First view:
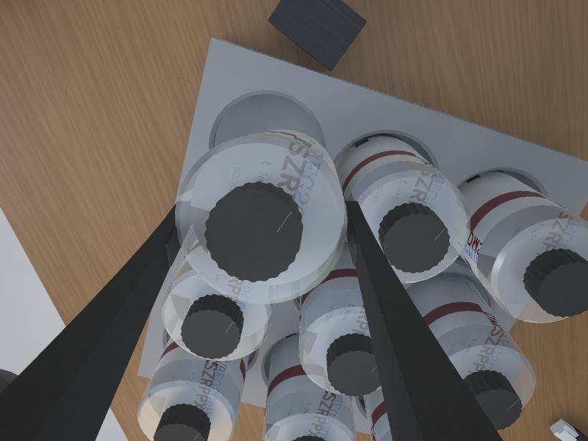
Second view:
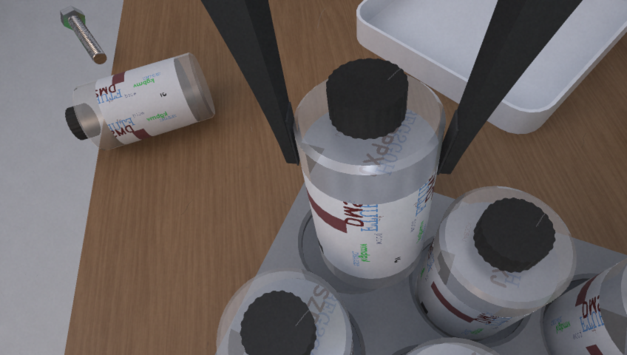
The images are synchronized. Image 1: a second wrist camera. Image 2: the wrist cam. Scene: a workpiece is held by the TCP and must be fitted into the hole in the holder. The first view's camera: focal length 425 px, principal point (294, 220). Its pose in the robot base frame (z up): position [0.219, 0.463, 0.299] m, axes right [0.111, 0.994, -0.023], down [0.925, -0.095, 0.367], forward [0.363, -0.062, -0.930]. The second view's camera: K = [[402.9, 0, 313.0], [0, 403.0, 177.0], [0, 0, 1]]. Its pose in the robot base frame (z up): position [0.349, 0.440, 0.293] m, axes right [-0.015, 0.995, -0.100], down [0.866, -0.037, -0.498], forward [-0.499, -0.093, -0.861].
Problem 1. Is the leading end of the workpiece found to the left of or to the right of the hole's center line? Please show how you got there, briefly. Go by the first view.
Leading end at (285, 182), hole at (267, 151)
Gap along the axis ≈ 23.2 mm
Pushed straight in, it lands at (286, 169)
Its miss has a component of 19.4 px right
Scale that way ≈ 1.88 px/mm
Offset = 19.4 / 1.88 = 10.3 mm
Answer: right

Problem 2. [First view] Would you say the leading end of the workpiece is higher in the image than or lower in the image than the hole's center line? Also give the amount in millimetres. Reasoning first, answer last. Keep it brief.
Leading end at (285, 182), hole at (267, 151)
Gap along the axis ≈ 23.2 mm
Pushed straight in, it lands at (286, 169)
Its miss has a component of 18.5 px toward the bottom of the picture
Scale that way ≈ 1.85 px/mm
Offset = 18.5 / 1.85 = 10.0 mm
Answer: 10.0 mm lower

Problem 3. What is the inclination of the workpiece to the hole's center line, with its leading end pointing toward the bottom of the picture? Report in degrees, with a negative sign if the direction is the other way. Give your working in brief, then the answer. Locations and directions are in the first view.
Leading end at (285, 182)
50 mm back along its center line: (273, 201)
If it were straight, that would be at (279, 219)
The difference has a component of 18.1 px toward the top of the picture
At about 2.52 px/mm, that's 18.1 / 2.52 = 7.2 mm
Its back end leans asin(7.2 / 50) = 8° that way, so its leading end points toward the bottom of the picture
Answer: 8

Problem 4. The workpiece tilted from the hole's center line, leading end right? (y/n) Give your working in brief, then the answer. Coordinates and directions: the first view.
Leading end at (285, 182)
50 mm back along its center line: (273, 201)
If it were straight, that would be at (279, 219)
The difference has a component of 5.6 px left
At about 2.69 px/mm, that's 5.6 / 2.69 = 2.1 mm
Its back end leans asin(2.1 / 50) = 2° that way, so its leading end points right
Answer: yes
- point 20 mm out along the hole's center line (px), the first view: (263, 160)
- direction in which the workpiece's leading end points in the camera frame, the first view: [0.06, -0.23, 0.97]
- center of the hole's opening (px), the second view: (352, 238)
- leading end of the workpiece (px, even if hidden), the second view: (370, 242)
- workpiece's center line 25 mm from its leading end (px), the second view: (369, 214)
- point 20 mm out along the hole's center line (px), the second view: (351, 224)
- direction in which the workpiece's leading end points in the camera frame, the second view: [0.12, 0.62, 0.78]
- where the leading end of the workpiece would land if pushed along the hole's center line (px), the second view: (369, 257)

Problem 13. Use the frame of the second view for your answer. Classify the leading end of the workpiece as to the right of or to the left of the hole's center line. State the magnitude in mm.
9.6 mm right

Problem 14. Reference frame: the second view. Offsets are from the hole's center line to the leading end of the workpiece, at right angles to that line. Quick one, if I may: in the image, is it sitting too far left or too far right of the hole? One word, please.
right
